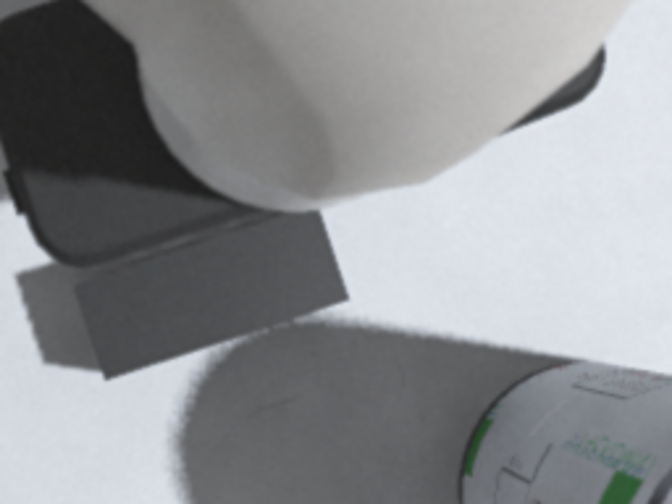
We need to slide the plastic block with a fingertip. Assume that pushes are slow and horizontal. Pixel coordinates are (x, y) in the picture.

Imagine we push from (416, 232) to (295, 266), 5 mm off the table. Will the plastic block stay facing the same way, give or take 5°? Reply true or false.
true
